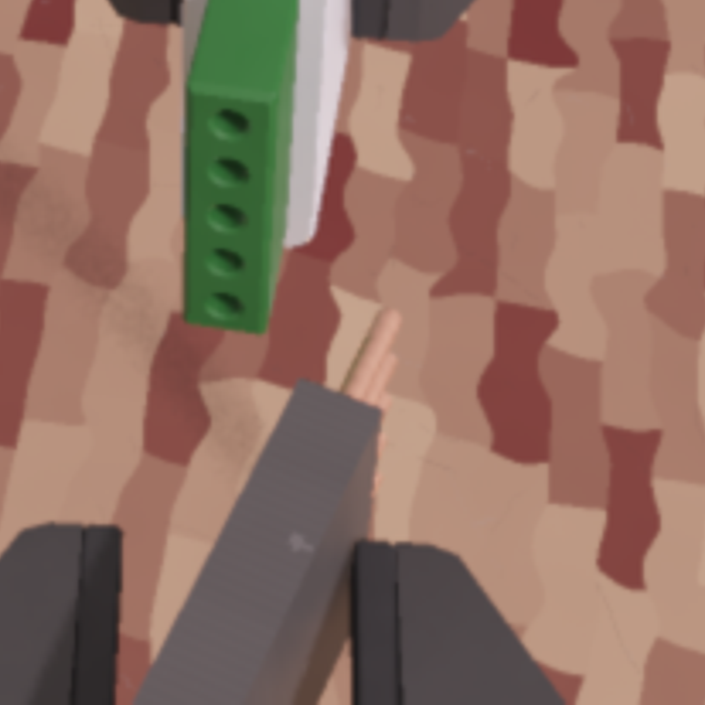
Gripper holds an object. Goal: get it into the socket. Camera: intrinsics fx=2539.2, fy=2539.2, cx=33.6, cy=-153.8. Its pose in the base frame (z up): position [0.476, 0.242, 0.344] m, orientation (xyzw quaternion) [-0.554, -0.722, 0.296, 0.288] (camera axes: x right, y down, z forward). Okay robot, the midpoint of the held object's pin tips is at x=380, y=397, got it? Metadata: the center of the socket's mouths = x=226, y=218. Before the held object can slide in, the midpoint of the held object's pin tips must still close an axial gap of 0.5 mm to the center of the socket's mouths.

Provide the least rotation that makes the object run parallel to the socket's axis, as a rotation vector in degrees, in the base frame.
[0, -3, 14]
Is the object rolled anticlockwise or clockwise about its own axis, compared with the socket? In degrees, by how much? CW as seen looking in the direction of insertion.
Clockwise, 1.0 degrees
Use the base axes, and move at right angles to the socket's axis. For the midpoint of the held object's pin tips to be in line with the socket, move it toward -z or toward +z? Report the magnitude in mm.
+z, 10.9 mm
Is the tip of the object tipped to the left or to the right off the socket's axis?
Right
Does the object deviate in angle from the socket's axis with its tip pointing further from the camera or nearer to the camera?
Nearer
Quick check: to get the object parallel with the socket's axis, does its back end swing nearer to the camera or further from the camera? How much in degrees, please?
Nearer, 2.0 degrees
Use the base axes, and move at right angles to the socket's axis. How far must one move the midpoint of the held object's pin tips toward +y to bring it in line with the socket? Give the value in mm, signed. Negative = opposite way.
-10.1
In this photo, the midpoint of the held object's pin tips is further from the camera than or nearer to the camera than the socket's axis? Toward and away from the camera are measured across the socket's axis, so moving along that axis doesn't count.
Further
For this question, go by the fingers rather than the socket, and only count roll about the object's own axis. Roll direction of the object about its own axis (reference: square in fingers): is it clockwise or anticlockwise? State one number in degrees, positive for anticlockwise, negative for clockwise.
0.4
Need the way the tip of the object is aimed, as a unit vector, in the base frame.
[-0.97, 0.24, 0.04]
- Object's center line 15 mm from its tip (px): x=274, y=617
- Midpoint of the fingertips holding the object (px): x=236, y=554
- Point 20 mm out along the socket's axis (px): x=156, y=538
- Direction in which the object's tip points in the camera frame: [0.45, -0.59, 0.67]
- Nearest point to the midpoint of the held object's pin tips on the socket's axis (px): x=225, y=225
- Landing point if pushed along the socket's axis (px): x=381, y=391
